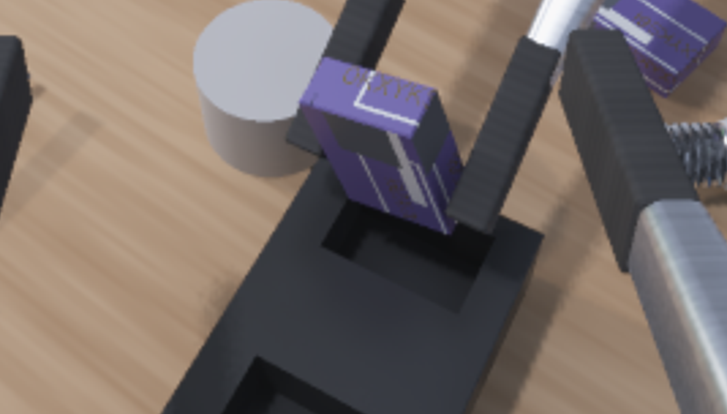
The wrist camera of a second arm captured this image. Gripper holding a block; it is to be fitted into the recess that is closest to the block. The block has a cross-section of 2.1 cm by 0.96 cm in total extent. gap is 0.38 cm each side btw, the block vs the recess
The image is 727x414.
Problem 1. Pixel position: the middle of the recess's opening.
(407, 241)
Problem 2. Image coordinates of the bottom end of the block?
(410, 195)
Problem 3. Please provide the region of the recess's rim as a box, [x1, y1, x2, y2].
[319, 175, 495, 314]
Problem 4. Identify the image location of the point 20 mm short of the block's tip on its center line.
(386, 140)
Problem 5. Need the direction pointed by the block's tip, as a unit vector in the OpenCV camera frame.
[0.29, 0.60, 0.75]
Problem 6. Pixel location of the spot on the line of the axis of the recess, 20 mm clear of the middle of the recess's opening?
(412, 191)
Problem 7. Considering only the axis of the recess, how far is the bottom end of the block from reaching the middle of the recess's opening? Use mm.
9 mm
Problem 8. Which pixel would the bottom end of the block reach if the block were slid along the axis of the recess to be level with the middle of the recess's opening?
(408, 218)
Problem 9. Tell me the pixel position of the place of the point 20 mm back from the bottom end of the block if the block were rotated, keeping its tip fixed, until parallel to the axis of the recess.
(415, 139)
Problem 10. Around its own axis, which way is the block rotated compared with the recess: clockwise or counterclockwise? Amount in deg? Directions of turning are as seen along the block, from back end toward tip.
0 degrees
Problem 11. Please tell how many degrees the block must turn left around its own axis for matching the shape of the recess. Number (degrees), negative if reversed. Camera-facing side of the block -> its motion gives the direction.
0
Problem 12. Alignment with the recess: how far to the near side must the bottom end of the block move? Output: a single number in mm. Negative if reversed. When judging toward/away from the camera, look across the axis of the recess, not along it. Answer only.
5
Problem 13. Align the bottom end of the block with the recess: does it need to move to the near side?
yes
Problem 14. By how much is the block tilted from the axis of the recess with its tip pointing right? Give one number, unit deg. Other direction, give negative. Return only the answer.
14
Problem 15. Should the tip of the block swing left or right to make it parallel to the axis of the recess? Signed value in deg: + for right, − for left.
-14
